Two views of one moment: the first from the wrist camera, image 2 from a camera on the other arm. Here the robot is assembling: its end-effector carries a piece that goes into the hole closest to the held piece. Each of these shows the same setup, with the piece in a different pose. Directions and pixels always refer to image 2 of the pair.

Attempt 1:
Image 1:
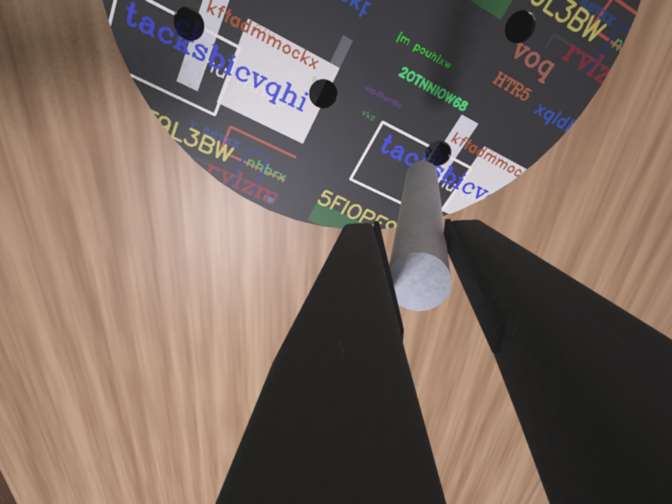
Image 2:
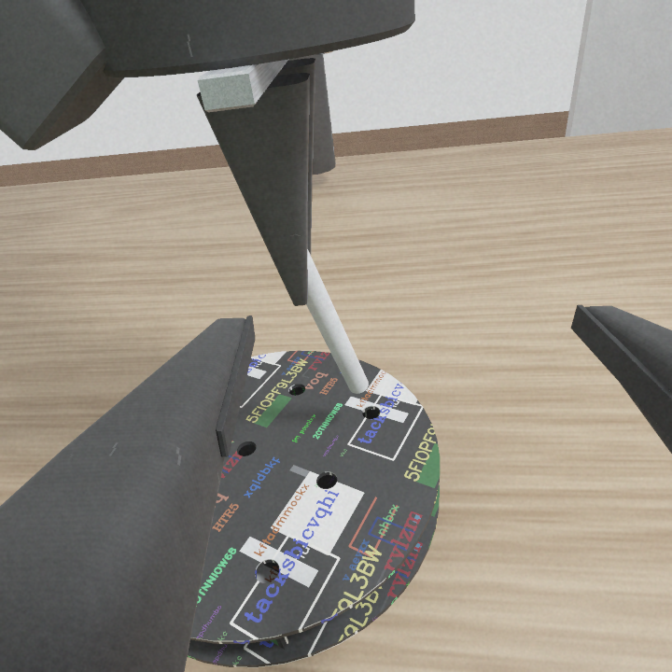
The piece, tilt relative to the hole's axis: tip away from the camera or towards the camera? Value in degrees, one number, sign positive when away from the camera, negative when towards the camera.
11

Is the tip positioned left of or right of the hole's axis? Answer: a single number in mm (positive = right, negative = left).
-4

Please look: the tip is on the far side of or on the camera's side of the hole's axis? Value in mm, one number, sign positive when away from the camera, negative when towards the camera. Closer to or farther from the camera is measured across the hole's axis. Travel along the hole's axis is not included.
-11

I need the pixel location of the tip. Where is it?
(358, 385)

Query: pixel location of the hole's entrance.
(371, 412)

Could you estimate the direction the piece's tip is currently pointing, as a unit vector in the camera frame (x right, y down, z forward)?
[0.31, 0.63, 0.72]

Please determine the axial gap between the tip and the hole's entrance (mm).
28 mm

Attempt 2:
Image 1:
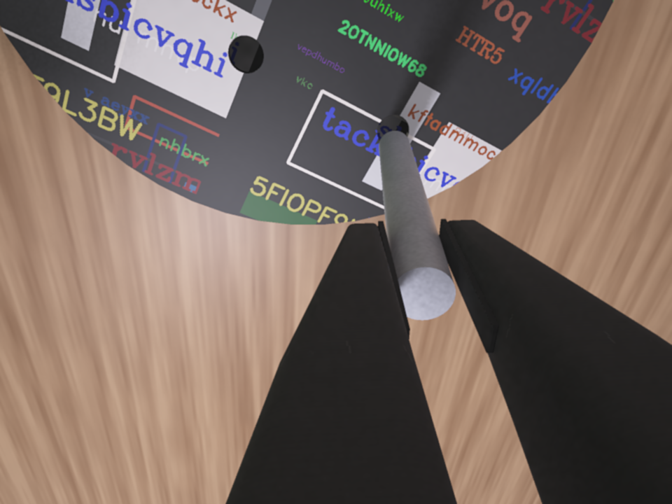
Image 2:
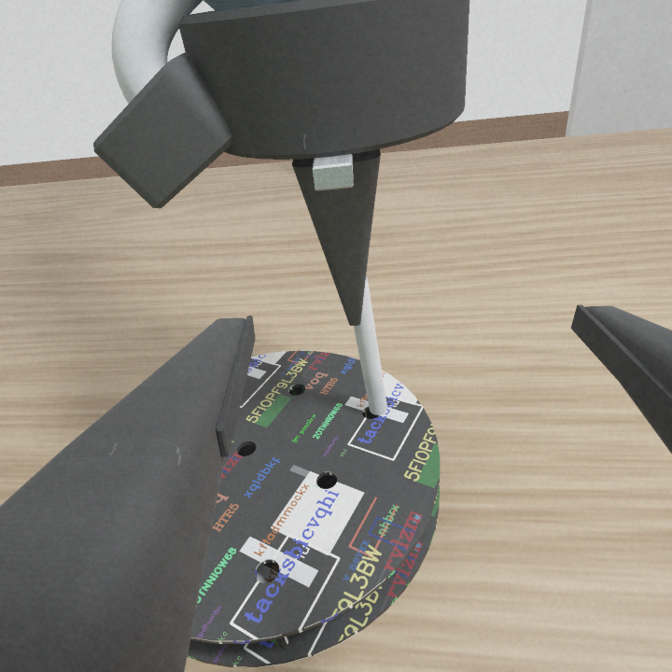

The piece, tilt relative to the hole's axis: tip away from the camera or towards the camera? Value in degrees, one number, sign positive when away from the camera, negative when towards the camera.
5

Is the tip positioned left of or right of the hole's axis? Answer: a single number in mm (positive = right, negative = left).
4

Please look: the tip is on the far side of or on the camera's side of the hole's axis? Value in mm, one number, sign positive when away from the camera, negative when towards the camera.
0

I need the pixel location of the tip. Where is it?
(378, 408)

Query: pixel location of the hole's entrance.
(371, 412)

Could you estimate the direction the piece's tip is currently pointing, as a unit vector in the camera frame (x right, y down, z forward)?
[0.17, 0.74, 0.65]

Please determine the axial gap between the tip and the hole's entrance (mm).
2 mm

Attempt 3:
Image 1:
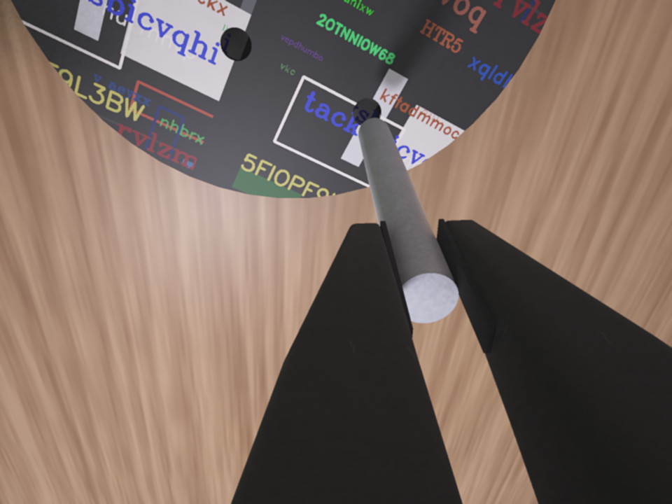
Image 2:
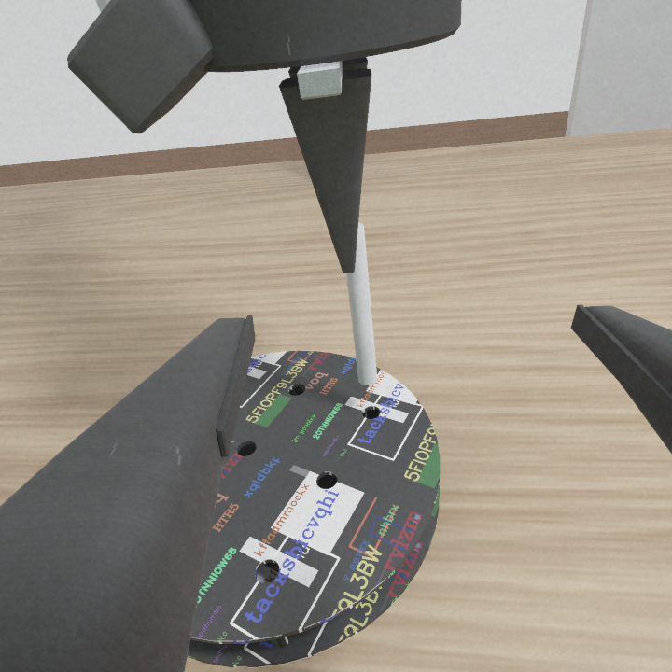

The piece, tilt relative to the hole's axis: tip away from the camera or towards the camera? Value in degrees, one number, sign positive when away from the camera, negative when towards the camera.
0

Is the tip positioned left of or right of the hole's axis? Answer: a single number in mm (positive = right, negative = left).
0

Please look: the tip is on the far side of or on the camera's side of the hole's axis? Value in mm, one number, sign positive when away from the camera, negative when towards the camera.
0

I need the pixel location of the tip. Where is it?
(367, 379)

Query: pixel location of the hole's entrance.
(371, 412)

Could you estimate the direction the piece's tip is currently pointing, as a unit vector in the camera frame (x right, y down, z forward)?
[0.12, 0.80, 0.59]

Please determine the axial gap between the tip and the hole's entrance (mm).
22 mm

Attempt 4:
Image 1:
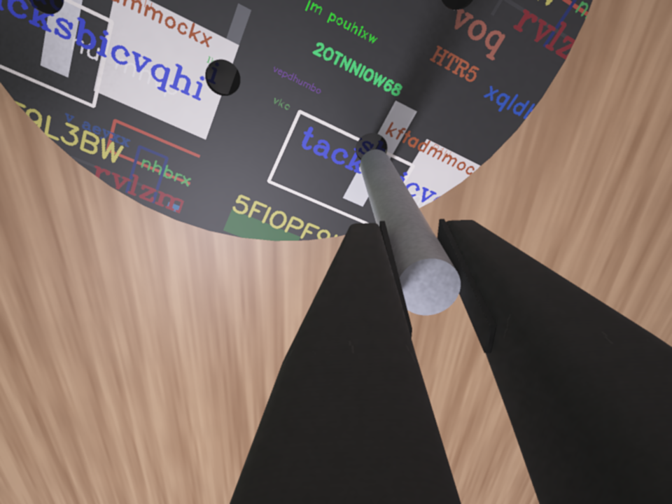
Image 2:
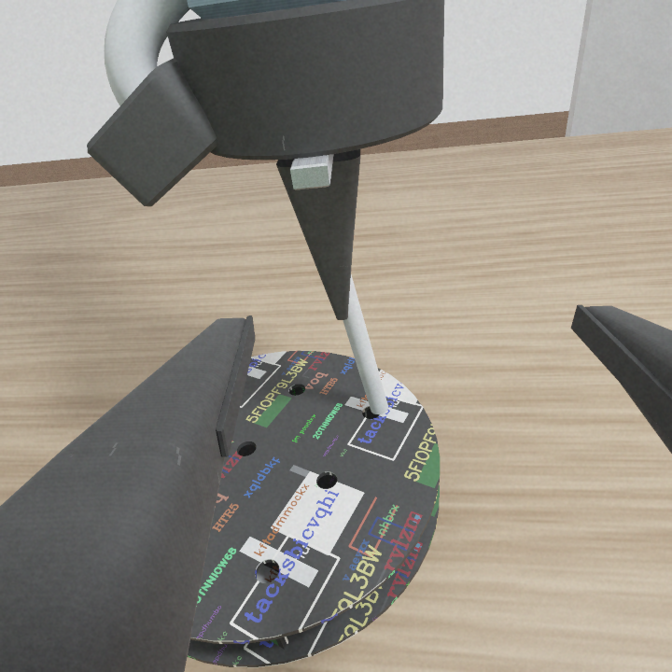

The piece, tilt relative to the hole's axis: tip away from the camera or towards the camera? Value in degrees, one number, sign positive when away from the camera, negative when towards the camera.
0

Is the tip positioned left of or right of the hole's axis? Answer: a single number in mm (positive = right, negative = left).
4

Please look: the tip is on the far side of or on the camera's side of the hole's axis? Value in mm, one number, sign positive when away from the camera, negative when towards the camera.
1

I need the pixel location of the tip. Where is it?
(379, 407)

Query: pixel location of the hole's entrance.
(371, 412)

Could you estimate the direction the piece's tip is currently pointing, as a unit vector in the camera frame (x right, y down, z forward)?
[0.26, 0.77, 0.58]

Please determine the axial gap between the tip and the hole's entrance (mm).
2 mm

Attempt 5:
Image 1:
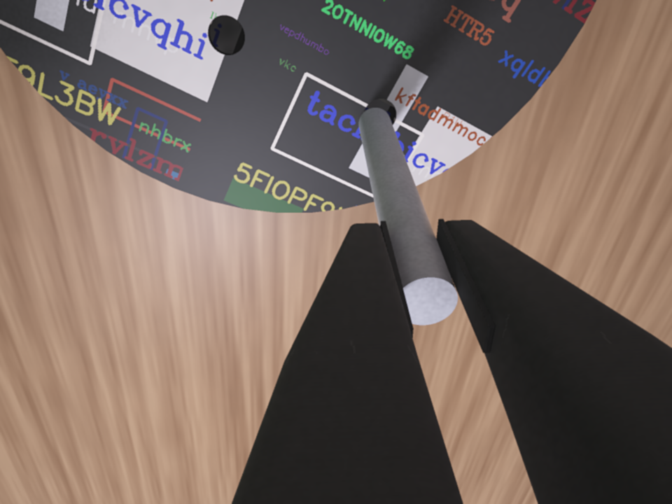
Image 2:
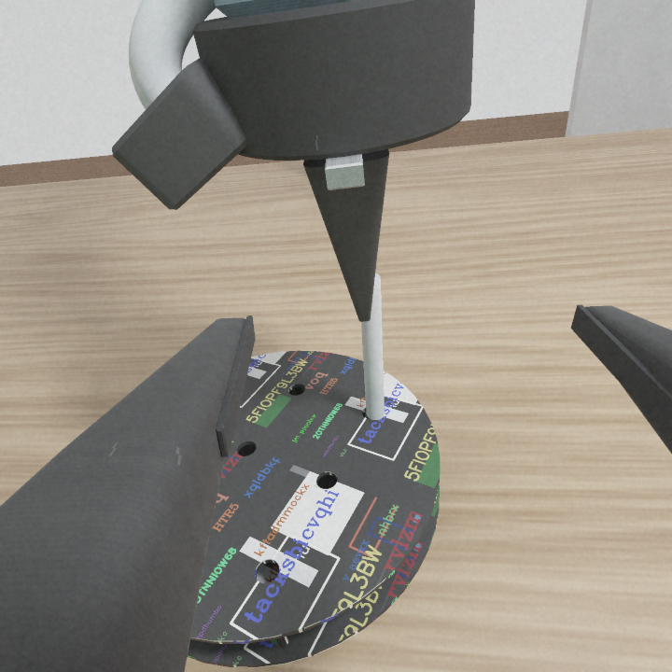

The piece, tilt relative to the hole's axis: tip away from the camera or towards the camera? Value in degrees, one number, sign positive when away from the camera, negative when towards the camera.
0

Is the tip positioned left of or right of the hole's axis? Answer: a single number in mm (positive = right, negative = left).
2

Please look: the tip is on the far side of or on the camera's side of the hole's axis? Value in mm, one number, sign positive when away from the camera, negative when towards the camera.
-1

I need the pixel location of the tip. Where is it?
(375, 413)

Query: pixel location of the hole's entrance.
(371, 412)

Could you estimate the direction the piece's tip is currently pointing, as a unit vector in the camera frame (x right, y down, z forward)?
[0.08, 0.80, 0.60]

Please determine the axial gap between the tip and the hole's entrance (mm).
0 mm
